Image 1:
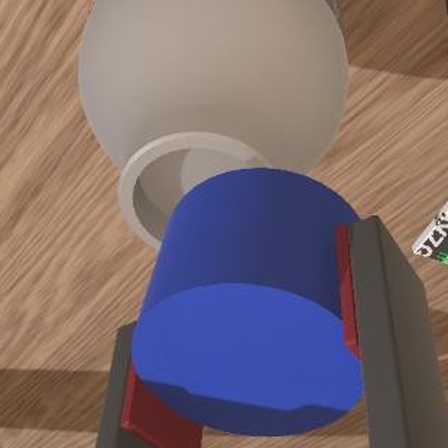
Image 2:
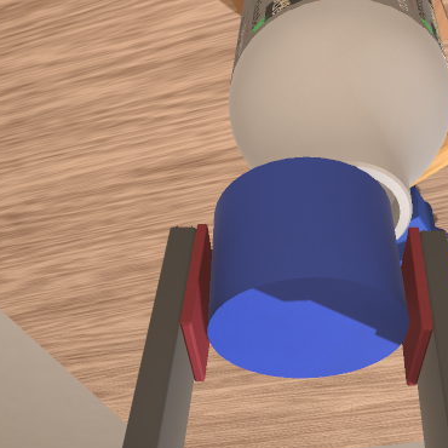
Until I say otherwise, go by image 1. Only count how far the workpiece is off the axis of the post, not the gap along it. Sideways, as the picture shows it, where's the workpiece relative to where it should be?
Too far right
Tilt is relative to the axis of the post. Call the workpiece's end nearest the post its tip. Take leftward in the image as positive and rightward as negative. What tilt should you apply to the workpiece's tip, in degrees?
6°
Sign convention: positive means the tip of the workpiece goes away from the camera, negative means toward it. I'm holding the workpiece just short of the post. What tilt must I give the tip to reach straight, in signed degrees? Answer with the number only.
-2
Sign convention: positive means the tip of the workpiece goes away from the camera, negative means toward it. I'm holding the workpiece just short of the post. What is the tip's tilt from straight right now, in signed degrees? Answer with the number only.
2
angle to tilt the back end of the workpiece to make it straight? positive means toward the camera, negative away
-2°
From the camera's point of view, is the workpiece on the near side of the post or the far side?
The far side.
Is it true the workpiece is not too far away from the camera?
No
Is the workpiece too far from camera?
Yes
